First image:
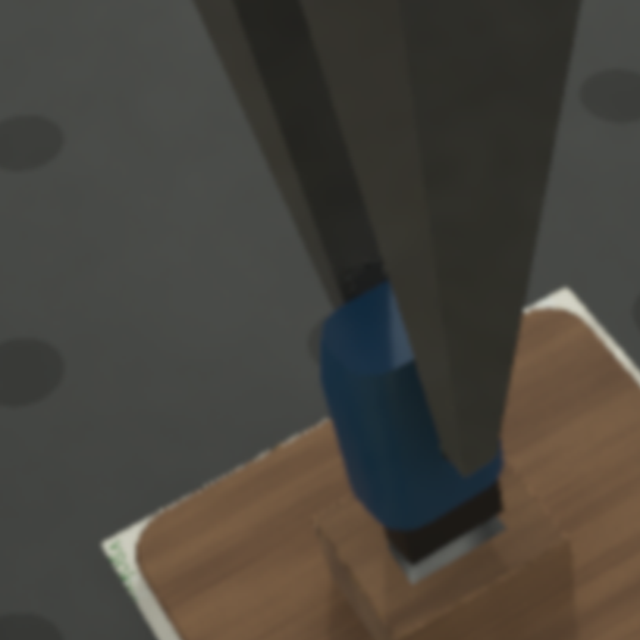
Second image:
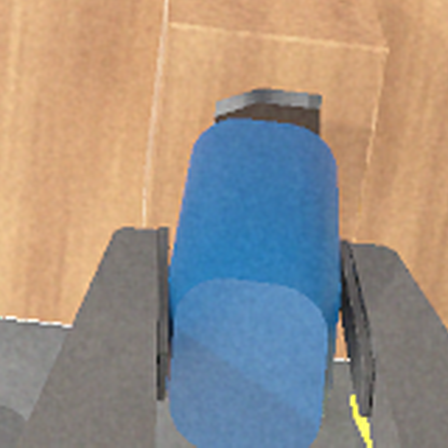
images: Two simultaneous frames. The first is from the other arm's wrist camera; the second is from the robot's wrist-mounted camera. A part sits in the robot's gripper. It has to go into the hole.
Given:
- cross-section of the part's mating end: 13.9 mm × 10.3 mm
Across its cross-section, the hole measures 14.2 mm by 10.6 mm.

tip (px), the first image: (436, 515)
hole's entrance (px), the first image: (438, 527)
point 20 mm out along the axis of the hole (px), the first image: (420, 436)
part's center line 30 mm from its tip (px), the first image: (399, 344)
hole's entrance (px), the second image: (261, 151)
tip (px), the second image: (263, 166)
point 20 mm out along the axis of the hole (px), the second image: (275, 266)
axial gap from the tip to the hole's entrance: 3 mm
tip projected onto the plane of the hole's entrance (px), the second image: (261, 151)
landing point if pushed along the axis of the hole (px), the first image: (438, 527)

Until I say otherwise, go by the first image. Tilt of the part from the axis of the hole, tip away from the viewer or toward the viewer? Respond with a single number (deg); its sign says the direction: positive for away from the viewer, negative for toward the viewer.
-6

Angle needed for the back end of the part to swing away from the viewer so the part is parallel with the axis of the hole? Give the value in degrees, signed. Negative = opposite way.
-6

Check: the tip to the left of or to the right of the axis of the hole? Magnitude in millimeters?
0 mm

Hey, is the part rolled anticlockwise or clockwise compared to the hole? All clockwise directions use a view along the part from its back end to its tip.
anticlockwise
